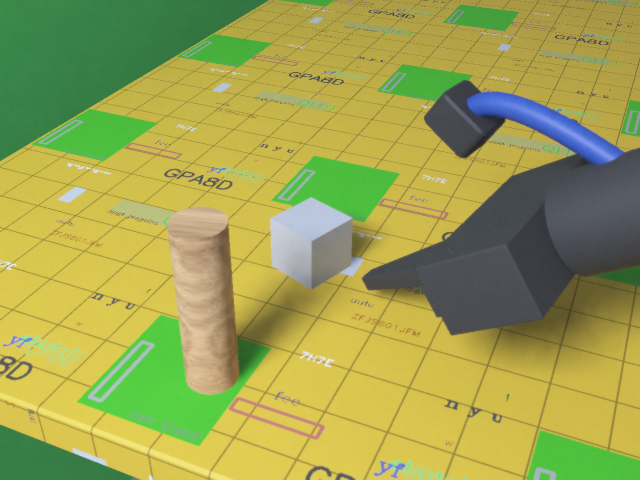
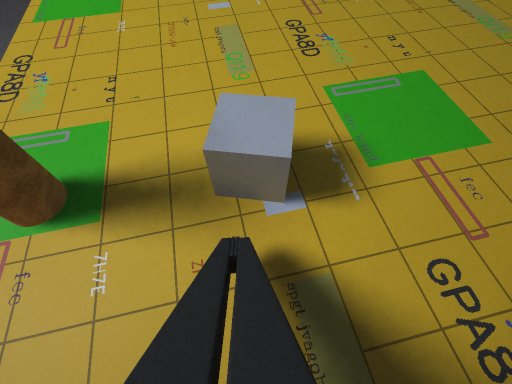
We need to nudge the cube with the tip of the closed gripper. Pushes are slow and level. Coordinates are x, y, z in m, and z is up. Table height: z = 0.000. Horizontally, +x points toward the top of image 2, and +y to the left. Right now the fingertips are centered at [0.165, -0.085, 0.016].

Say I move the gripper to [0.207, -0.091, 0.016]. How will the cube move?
It slides along with almost no turn.

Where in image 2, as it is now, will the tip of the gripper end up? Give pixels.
[250, 173]

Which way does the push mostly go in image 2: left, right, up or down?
up

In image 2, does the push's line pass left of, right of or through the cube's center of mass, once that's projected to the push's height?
Through it

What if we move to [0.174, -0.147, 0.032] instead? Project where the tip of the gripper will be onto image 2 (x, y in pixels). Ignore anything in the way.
[376, 212]
